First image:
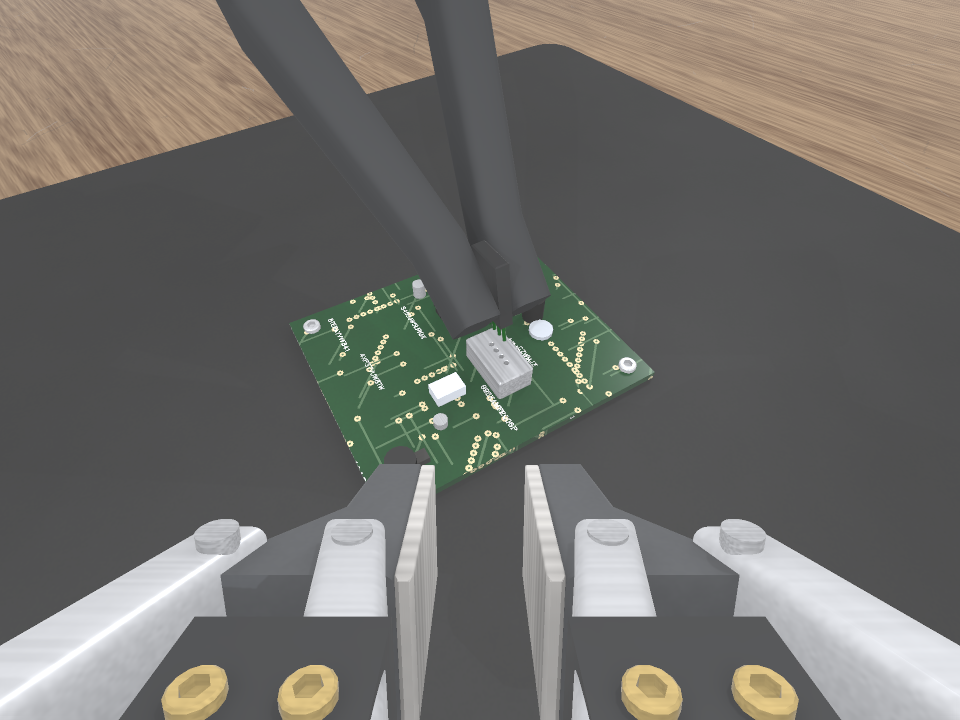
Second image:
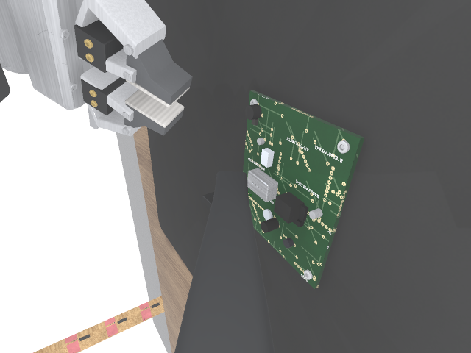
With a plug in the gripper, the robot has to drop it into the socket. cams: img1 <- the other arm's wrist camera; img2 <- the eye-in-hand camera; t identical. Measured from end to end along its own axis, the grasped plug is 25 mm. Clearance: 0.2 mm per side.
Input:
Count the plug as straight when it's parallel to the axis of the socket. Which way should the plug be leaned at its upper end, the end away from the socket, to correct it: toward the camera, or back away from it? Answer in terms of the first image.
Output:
Toward the camera
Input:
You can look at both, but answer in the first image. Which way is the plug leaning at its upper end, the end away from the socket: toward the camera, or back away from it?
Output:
Back away from it
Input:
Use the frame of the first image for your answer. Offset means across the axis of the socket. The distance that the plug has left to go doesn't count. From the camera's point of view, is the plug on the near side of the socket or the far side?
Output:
The far side.
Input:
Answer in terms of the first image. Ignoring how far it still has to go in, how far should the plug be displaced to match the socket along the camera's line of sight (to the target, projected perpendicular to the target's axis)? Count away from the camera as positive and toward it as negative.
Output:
-1.3 mm
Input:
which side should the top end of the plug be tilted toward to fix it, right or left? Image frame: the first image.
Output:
right
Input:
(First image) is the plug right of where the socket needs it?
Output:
no
